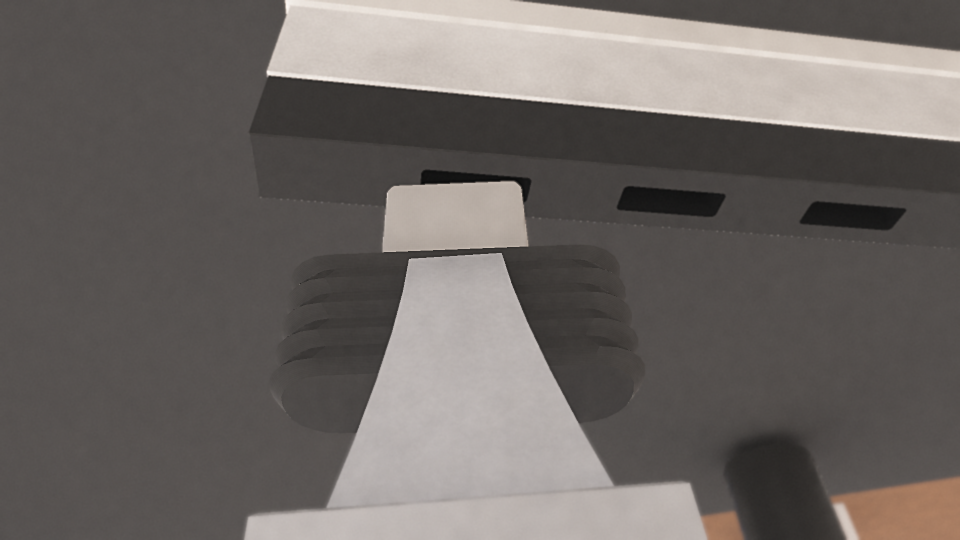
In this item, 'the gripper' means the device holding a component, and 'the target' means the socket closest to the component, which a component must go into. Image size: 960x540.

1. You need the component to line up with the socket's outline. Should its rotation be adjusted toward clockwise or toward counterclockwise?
It should be adjusted toward clockwise.
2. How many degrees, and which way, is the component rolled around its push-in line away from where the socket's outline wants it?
9° counterclockwise.
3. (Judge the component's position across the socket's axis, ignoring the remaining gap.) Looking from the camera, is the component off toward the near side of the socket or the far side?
Near side
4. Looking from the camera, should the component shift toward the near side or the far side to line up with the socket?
Far side
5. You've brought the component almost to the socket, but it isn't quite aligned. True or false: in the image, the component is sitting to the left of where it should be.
True
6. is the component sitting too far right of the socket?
no
